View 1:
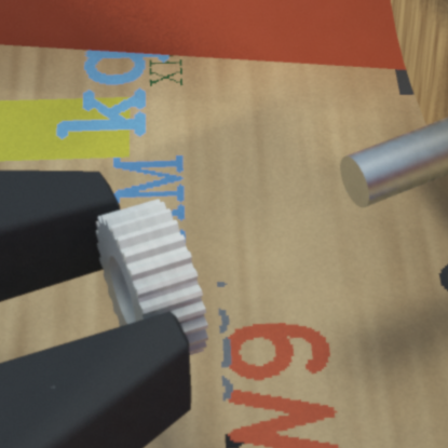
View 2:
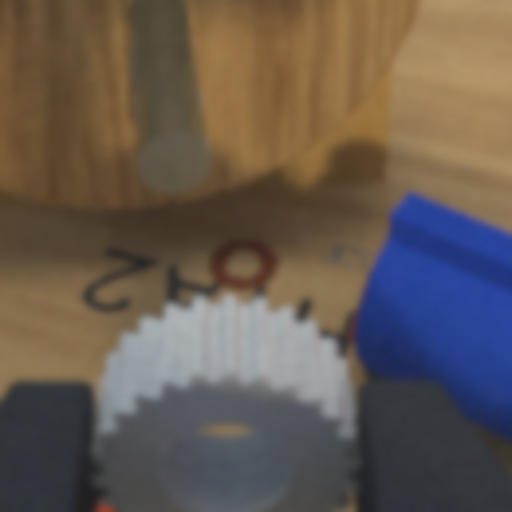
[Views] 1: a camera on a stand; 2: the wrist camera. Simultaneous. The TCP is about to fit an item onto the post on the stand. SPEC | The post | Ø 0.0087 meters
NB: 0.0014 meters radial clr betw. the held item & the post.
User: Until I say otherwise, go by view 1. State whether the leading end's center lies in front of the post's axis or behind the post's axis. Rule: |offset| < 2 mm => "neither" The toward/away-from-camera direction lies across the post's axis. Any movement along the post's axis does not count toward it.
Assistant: neither

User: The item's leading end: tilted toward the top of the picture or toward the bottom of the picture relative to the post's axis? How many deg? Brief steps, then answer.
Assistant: Leading end at (179, 275)
10 mm back along its center line: (115, 295)
If it were straight, that would be at (118, 299)
The difference has a component of 5.1 px toward the top of the picture
At about 6.77 px/mm, that's 5.1 / 6.77 = 0.8 mm
Its rear end leans asin(0.8 / 10) = 5° that way, so its leading end points toward the bottom of the picture
=> 5 degrees down

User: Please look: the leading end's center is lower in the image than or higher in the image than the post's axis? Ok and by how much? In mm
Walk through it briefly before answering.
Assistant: Leading end at (179, 275), post at (354, 181)
Gap along the axis ≈ 32.5 mm
Pushed straight on, it lands at (362, 202)
Its miss has a component of 22.3 px toward the bottom of the picture
Scale that way ≈ 6.31 px/mm
Offset = 22.3 / 6.31 = 3.5 mm
=> 3.5 mm lower

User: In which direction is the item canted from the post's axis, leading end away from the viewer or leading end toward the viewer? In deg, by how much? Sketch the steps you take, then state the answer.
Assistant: If it were straight, the item would be seen about 73° from end-on
It's seen about 78° from end-on
Its rear end leans 78 - 73 = 5° away from the viewer, so its leading end points toward the viewer
=> 5 degrees toward

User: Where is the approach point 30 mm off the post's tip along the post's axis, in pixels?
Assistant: (185, 247)

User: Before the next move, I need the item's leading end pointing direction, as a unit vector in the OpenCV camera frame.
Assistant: [0.91, -0.27, 0.32]

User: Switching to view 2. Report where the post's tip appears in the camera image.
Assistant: (174, 164)

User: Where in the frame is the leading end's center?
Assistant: (226, 391)

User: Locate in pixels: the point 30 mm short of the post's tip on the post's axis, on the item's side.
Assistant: (195, 356)

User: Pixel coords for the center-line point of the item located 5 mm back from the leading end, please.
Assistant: (226, 435)

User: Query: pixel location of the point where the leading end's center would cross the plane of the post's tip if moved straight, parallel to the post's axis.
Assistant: (197, 178)

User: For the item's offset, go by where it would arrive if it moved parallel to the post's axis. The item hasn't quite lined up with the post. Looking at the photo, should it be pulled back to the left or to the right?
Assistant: It should be pulled back to the left.
